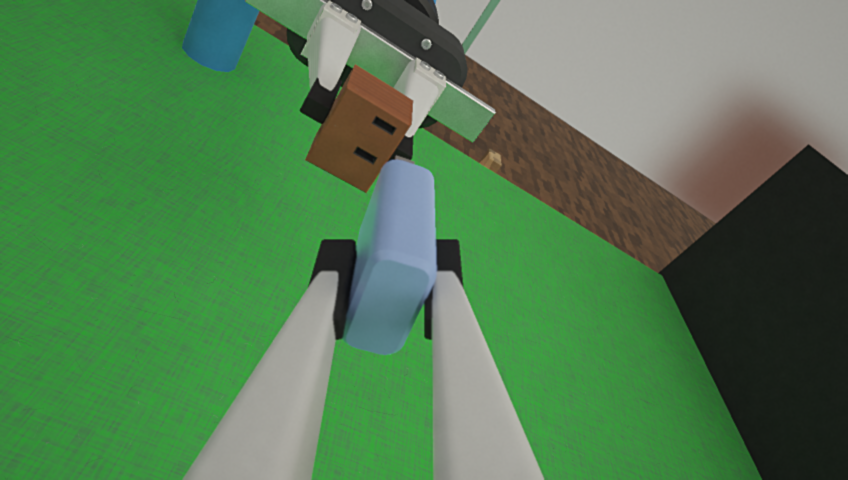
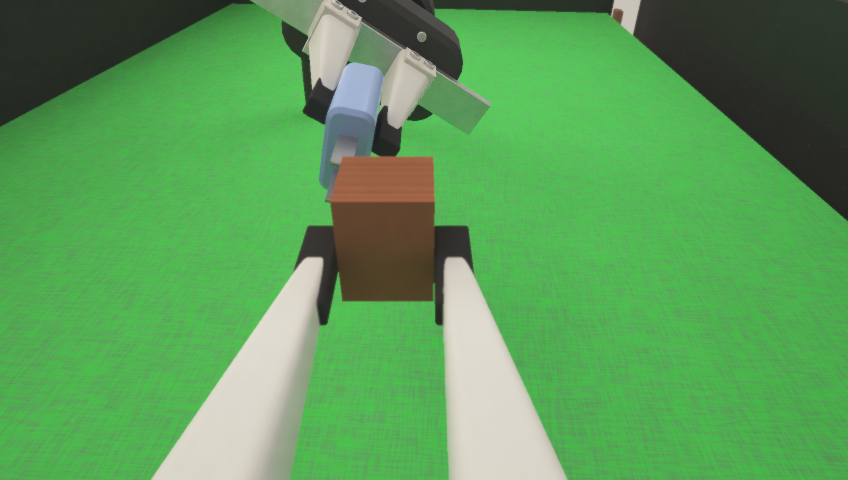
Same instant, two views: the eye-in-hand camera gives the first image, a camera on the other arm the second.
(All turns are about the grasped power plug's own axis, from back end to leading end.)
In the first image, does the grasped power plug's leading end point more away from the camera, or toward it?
Away

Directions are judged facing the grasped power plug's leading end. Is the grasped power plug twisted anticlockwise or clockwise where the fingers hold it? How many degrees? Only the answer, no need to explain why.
Anticlockwise, 20 deg

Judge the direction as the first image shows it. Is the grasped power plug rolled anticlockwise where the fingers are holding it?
No
